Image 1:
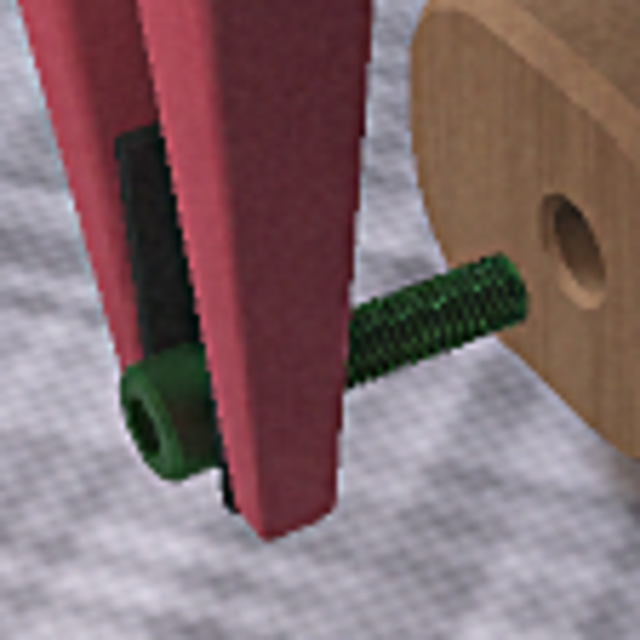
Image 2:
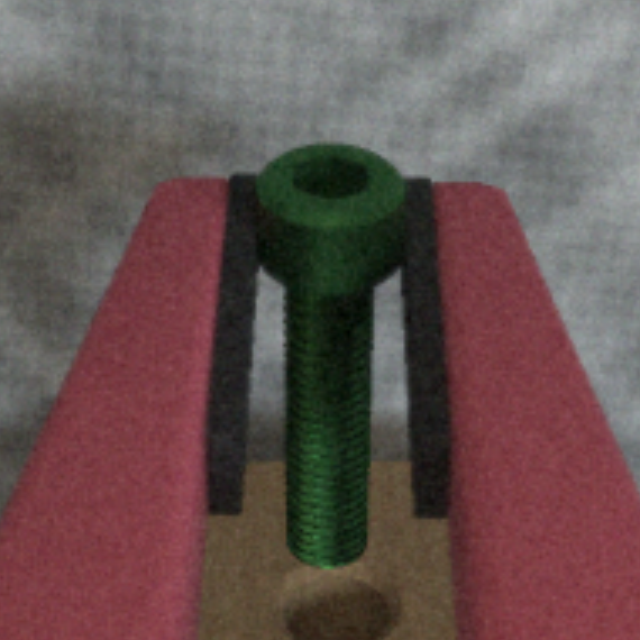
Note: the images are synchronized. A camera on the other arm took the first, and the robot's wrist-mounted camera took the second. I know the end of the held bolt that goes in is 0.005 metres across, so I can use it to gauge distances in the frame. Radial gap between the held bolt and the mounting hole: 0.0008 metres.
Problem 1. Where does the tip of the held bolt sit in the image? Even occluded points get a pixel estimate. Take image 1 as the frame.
(510, 287)
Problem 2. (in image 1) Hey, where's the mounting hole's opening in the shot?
(572, 251)
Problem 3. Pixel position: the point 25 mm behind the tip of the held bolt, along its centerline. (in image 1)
(162, 420)
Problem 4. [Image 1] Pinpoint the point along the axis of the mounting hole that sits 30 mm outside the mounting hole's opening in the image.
(159, 409)
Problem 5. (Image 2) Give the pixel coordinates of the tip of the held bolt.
(327, 542)
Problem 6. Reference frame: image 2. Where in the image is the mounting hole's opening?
(336, 605)
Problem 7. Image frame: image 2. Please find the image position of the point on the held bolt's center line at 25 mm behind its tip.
(330, 196)
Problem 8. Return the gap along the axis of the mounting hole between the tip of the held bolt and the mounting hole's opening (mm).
5.1 mm
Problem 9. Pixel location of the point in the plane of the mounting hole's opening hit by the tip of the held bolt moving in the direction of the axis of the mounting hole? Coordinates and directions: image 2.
(327, 599)
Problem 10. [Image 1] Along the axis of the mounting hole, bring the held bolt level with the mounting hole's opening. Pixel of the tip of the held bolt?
(576, 261)
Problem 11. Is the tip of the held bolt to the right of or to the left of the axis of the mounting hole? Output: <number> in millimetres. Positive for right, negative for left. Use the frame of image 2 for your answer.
-0.6
